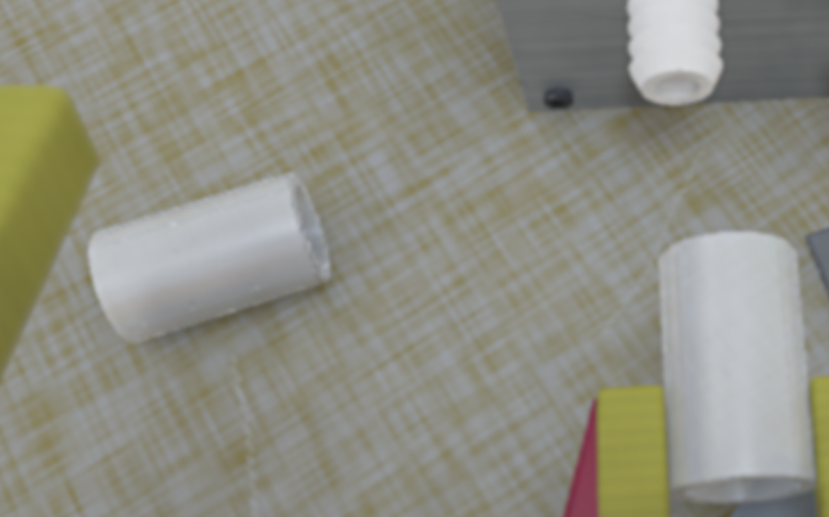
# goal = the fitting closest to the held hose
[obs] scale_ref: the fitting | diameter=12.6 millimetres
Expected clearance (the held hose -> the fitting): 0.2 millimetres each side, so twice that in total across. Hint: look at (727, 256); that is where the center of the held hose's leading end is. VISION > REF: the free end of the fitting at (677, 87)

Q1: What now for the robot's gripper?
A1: Move the held hose 0.53 cm left and 0.41 cm to the far side. Then guide it straight on.
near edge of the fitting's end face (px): (675, 70)
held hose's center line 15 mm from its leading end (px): (735, 374)
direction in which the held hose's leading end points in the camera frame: [-0.06, -0.91, 0.41]
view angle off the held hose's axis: 69.5°
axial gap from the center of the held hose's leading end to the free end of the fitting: 2.63 cm
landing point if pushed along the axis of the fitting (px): (715, 70)
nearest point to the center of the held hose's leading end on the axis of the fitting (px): (686, 270)
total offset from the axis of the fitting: 0.67 cm
